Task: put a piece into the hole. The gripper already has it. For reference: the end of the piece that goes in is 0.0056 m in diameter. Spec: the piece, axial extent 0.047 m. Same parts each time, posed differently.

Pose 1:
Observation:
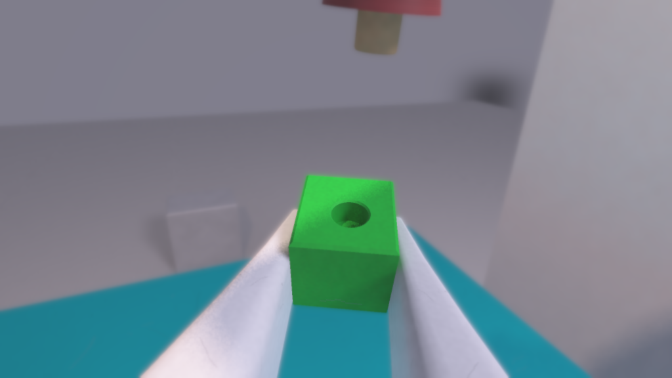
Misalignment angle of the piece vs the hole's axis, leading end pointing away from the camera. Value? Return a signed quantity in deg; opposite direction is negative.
-8.4
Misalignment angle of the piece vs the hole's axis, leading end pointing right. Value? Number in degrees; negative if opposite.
-1.9
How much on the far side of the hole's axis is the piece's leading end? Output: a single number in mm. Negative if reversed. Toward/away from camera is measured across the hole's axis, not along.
3.0
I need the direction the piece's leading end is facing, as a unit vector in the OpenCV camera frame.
[-0.08, 0.86, 0.50]

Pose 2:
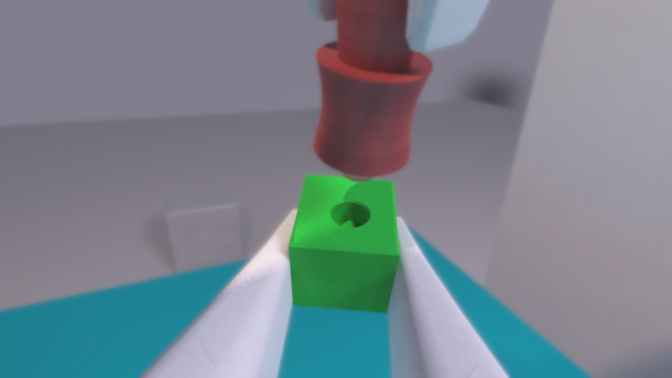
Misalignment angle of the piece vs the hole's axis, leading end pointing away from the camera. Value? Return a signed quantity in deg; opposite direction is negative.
2.2
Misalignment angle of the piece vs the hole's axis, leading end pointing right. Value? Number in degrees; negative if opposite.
-2.3
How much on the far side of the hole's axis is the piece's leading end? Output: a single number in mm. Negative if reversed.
1.5
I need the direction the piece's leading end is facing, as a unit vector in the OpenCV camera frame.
[-0.07, 0.76, 0.65]

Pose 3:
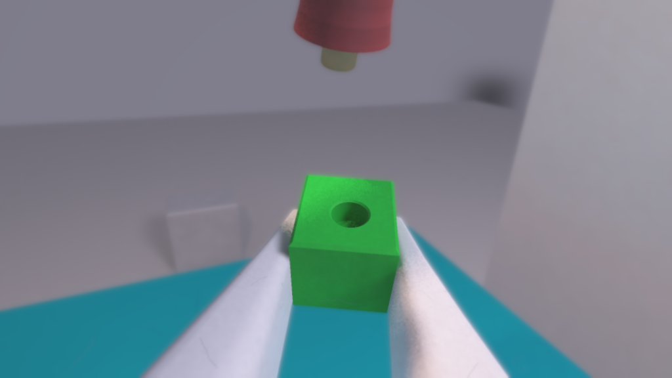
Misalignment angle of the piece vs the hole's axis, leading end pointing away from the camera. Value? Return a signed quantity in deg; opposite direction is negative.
4.0
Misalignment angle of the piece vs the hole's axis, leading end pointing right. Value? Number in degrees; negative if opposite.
-6.1
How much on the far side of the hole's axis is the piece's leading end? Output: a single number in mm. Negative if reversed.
11.4
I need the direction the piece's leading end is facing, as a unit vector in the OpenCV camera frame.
[-0.14, 0.73, 0.67]

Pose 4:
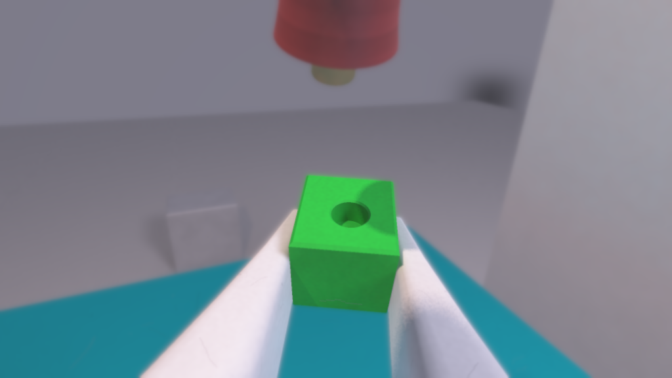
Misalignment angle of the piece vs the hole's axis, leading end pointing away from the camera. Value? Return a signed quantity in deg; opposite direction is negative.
9.6
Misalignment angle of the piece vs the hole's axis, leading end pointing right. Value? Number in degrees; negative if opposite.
-4.0
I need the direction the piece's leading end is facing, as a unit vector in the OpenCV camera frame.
[-0.09, 0.66, 0.74]

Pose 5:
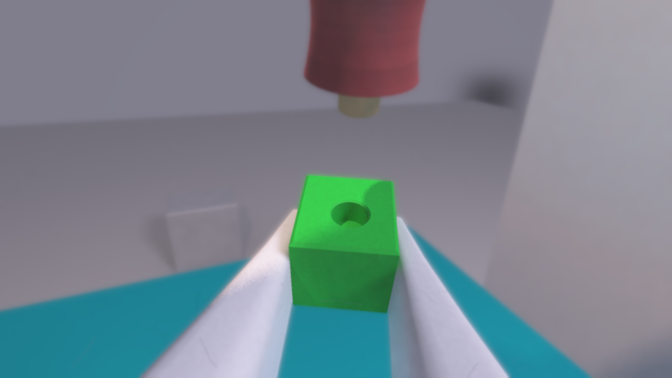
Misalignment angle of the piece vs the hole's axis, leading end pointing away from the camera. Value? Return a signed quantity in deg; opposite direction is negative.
0.0
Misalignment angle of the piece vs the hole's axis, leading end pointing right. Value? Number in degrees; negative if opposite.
0.0
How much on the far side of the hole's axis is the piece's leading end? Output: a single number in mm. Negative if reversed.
0.0
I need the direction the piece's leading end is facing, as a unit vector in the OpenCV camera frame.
[-0.03, 0.78, 0.62]

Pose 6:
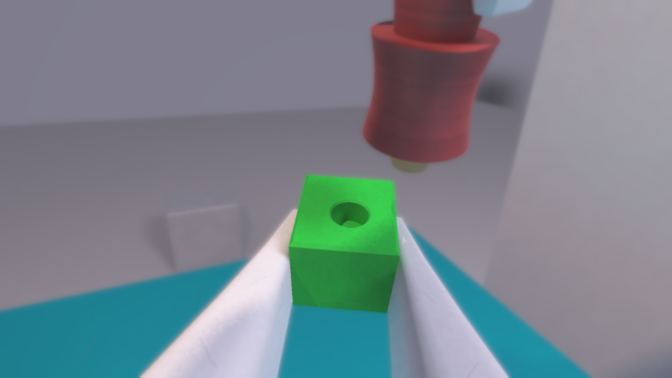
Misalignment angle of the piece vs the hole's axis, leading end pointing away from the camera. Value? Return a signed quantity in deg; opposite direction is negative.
-0.4
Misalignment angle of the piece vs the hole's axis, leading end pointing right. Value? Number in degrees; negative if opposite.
0.5
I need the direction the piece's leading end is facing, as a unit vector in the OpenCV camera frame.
[-0.03, 0.79, 0.61]

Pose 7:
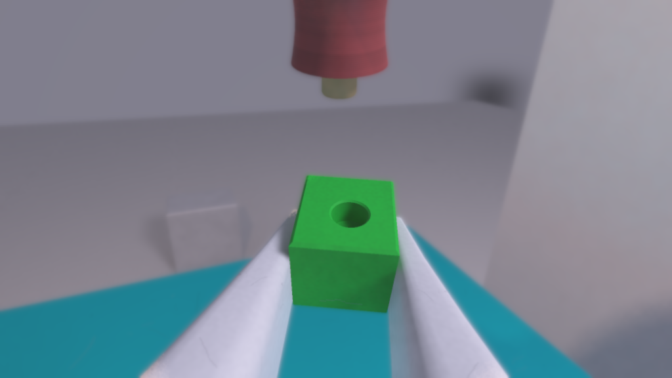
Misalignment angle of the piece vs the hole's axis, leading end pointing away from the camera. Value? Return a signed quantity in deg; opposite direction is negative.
-1.2
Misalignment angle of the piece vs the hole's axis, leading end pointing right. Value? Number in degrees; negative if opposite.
1.7
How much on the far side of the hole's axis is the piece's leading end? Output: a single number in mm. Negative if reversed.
8.8
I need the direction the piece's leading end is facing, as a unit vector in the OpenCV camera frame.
[-0.01, 0.80, 0.60]

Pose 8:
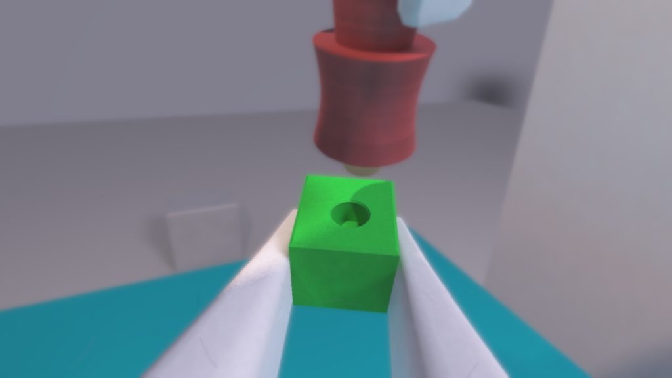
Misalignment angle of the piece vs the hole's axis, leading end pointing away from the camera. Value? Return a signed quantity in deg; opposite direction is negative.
0.0
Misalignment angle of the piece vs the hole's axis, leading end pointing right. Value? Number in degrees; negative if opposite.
0.0
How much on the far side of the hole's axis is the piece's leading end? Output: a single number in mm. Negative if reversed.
-0.2
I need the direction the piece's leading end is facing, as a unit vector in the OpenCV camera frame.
[-0.03, 0.78, 0.62]
